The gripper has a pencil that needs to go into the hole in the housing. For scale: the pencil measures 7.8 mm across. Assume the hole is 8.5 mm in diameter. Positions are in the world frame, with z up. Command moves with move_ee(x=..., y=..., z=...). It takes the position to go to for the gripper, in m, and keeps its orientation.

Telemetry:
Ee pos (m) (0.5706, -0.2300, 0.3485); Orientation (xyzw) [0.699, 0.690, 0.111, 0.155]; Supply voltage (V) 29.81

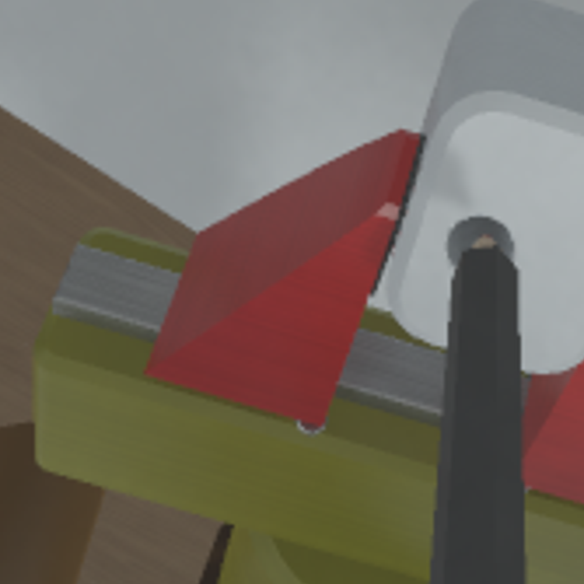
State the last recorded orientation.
[0.699, 0.690, 0.111, 0.155]
